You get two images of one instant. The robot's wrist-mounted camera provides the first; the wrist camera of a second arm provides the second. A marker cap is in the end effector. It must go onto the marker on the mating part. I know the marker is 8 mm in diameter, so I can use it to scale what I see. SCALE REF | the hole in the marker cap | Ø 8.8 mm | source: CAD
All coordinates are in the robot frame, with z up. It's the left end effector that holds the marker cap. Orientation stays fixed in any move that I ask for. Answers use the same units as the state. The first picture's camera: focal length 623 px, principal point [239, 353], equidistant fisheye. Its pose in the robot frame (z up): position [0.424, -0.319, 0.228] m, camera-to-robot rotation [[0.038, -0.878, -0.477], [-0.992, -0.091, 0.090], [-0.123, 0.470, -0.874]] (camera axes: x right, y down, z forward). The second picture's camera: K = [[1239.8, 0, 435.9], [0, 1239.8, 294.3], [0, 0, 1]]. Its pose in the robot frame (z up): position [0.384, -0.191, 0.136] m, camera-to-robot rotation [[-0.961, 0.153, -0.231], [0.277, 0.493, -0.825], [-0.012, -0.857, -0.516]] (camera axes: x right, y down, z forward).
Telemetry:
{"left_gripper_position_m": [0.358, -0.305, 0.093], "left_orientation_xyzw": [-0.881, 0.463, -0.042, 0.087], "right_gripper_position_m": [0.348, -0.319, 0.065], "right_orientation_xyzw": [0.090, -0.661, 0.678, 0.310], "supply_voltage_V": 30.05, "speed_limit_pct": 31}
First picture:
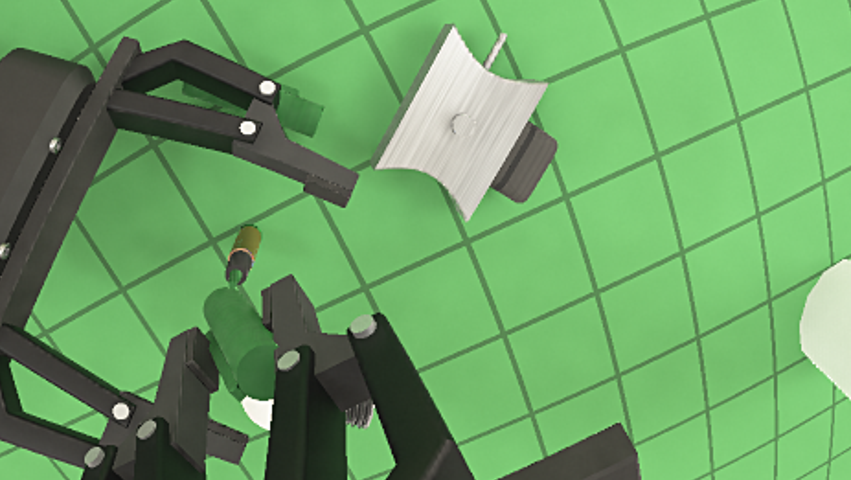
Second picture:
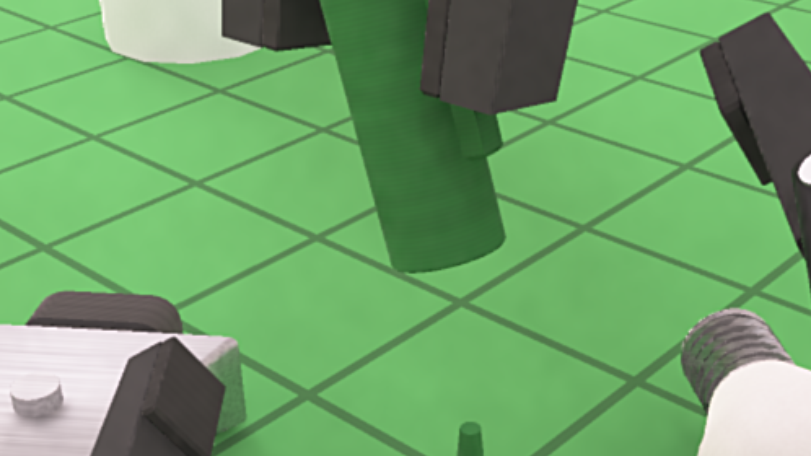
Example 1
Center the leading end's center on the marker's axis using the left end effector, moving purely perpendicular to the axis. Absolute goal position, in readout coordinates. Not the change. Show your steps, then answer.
Now at [0.358, -0.305, 0.093]
Move by [-0.002, 0.001, 0.000]
x: 0.358 - 0.002 = 0.356
y: -0.305 + 0.001 = -0.304
z: 0.093 + 0.000 = 0.093
Answer: [0.356, -0.304, 0.093]
